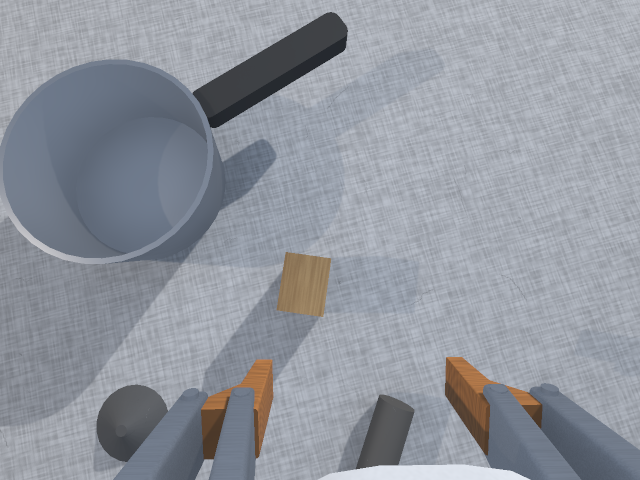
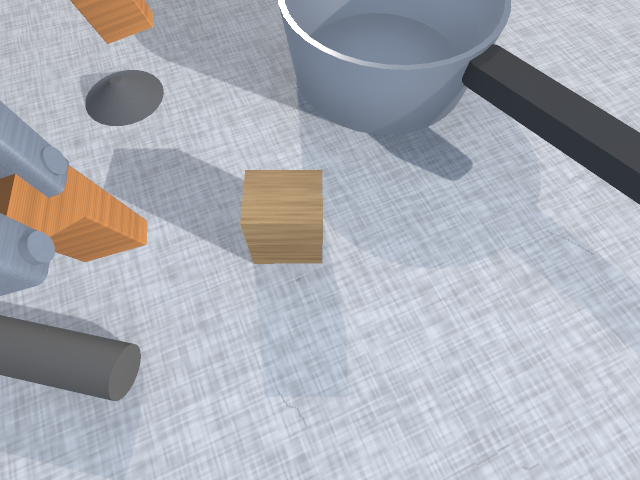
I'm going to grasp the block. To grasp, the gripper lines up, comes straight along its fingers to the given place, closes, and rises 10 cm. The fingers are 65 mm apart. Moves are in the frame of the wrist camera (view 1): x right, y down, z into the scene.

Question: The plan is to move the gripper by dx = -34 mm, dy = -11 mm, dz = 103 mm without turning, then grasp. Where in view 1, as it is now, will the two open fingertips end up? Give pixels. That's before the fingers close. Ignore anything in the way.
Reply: [243, 300] and [339, 299]

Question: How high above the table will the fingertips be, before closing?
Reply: 24 mm

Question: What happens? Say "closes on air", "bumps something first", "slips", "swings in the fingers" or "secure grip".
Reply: secure grip
